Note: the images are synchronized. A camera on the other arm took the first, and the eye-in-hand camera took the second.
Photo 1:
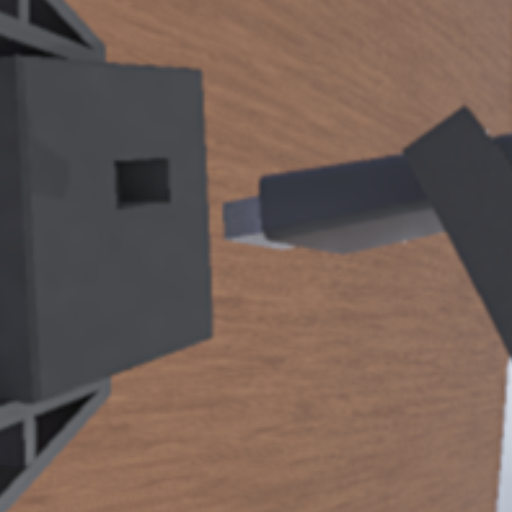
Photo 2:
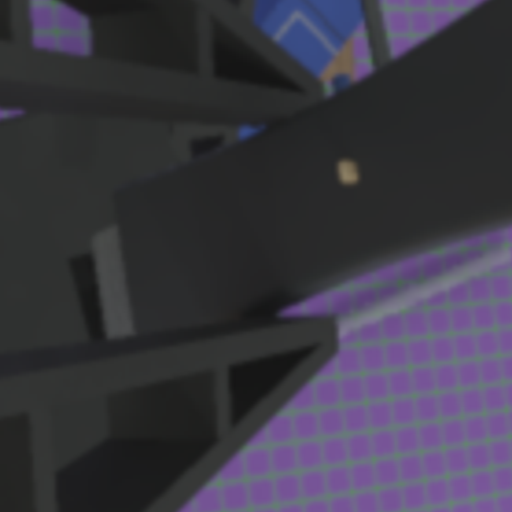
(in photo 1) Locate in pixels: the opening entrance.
(143, 182)
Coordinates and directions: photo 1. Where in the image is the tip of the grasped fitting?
(250, 227)
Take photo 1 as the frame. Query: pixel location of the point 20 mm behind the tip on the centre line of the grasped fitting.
(405, 197)
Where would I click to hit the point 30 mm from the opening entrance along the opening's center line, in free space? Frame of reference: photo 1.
(375, 176)
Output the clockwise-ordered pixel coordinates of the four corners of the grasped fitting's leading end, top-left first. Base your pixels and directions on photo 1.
(221, 204), (275, 215), (277, 248), (224, 239)
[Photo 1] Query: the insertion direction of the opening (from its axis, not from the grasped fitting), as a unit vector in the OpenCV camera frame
[-0.83, 0.02, 0.55]
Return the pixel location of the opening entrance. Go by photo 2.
(104, 307)
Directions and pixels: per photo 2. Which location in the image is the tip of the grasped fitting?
(115, 290)
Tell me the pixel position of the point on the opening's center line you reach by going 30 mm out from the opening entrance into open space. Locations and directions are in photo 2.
(230, 289)
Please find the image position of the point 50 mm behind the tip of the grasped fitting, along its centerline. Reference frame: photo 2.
(434, 146)
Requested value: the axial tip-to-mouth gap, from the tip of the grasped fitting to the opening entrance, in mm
15.4 mm
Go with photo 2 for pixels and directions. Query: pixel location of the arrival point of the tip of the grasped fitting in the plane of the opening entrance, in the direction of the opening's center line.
(58, 299)
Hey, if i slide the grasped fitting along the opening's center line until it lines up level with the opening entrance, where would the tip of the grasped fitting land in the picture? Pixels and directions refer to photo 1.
(135, 227)
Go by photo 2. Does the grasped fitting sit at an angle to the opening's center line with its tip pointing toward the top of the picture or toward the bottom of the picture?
Down
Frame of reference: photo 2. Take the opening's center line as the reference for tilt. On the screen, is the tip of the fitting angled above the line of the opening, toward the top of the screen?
No
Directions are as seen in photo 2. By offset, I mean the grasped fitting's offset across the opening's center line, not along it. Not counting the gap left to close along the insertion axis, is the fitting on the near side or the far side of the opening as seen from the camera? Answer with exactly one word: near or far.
near
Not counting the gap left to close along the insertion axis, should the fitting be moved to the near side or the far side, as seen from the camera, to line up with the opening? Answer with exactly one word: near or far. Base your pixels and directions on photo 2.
far
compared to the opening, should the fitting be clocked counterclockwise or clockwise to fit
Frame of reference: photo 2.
counterclockwise
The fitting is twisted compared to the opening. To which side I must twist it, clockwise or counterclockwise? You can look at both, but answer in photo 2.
Counterclockwise
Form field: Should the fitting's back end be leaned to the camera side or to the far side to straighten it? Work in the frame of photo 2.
The back end should be leaned 8° to the camera side.
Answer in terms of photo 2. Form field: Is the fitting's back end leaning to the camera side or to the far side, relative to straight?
The back end leans 8° to the far side.
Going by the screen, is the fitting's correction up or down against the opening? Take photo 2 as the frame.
The correction is down on the screen.
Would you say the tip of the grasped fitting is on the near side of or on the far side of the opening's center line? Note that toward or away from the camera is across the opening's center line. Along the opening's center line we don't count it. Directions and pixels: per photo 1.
Near side
